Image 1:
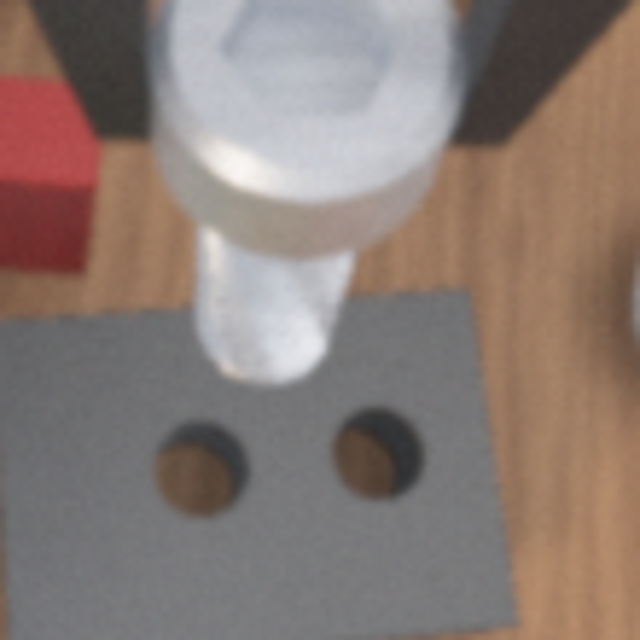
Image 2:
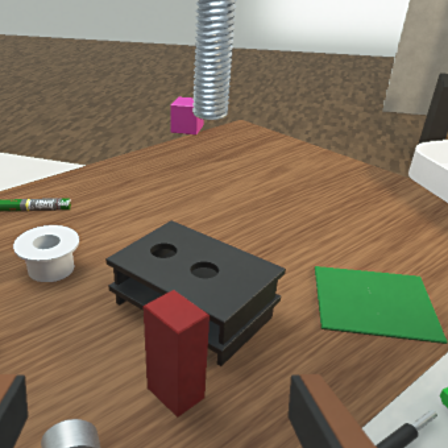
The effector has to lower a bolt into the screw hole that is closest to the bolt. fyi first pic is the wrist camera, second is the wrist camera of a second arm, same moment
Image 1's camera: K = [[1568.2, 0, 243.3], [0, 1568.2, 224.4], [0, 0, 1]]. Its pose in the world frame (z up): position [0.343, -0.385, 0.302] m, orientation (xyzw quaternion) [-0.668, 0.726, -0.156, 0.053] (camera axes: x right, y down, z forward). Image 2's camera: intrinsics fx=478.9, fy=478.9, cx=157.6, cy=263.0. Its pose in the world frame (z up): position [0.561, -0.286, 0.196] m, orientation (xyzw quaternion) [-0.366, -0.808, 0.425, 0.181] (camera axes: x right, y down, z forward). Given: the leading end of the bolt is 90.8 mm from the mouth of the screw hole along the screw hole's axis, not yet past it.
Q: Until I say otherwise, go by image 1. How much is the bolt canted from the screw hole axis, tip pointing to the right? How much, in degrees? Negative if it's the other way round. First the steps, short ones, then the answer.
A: Tip at (263, 318)
50 mm back along its center line: (295, 134)
If it were straight, that would be at (346, 179)
The difference has a component of 49.9 px to the left
At about 11.43 px/mm, that's 49.9 / 11.43 = 4.4 mm
Its top leans asin(4.4 / 50) = 5° that way, so its tip points to the right
Answer: 5
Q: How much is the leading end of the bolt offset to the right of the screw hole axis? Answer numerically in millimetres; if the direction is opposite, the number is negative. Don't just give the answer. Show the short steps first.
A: Tip at (263, 318), screw hole at (201, 469)
Gap along the axis ≈ 90.8 mm
Pushed straight in, it lands at (187, 446)
Its miss has a component of 14.7 px to the left
Scale that way ≈ 5.83 px/mm
Offset = 14.7 / 5.83 = 2.5 mm
Answer: -2.5
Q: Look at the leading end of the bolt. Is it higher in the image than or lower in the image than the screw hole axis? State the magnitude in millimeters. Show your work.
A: Tip at (263, 318), screw hole at (201, 469)
Gap along the axis ≈ 90.8 mm
Pushed straight in, it lands at (187, 446)
Its miss has a component of 22.5 px toward the top of the picture
Scale that way ≈ 5.85 px/mm
Offset = 22.5 / 5.85 = 3.8 mm
Answer: 3.8 mm higher
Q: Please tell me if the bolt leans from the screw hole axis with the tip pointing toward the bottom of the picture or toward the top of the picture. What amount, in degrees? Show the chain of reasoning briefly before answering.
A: Tip at (263, 318)
50 mm back along its center line: (295, 134)
If it were straight, that would be at (346, 179)
The difference has a component of 43.8 px toward the top of the picture
At about 10.91 px/mm, that's 43.8 / 10.91 = 4.0 mm
Its top leans asin(4.0 / 50) = 5° that way, so its tip points toward the bottom of the picture
Answer: 5 deg down
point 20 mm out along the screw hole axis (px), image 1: (215, 450)
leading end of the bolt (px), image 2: (210, 113)
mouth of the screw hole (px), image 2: (204, 269)
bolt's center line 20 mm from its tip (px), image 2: (212, 68)
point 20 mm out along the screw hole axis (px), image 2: (205, 240)
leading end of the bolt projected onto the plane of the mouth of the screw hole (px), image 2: (203, 274)
